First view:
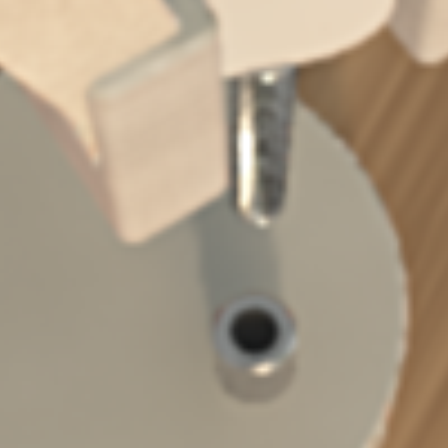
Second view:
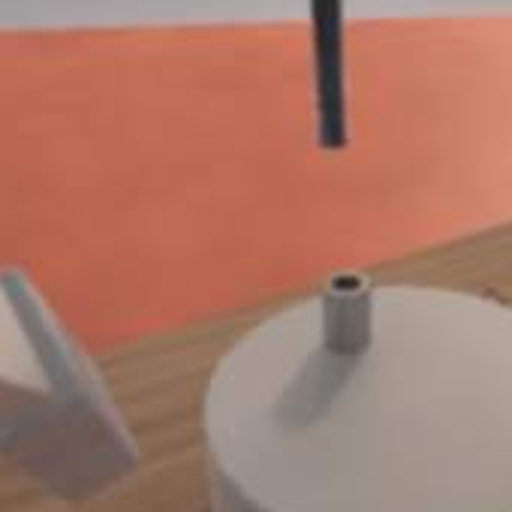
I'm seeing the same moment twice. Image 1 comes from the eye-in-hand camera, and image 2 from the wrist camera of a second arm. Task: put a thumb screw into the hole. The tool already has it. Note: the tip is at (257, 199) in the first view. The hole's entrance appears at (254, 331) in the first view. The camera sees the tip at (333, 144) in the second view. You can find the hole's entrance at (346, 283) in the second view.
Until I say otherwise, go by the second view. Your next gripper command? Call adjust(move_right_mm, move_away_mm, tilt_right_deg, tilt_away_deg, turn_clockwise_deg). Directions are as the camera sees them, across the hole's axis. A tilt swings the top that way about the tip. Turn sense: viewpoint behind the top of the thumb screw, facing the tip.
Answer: adjust(2.1, 2.3, 2, 0, 0)
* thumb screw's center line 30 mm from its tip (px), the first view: (266, 26)
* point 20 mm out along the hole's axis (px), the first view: (252, 262)
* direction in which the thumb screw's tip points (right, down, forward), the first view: [-0.03, 0.52, 0.85]
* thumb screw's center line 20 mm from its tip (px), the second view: (327, 21)
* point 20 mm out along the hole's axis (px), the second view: (346, 180)
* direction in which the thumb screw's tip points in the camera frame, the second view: [0.01, 0.88, 0.48]
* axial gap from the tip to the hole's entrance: 27.7 mm
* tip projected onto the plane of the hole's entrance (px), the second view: (334, 290)
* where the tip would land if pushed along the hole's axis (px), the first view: (259, 303)

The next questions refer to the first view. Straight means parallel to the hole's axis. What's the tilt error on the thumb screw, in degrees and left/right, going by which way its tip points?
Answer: 2° left

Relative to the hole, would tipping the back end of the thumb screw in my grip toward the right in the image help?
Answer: No

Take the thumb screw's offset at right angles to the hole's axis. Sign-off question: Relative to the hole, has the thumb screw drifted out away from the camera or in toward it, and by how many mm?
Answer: Out away from the camera, 3.0 mm
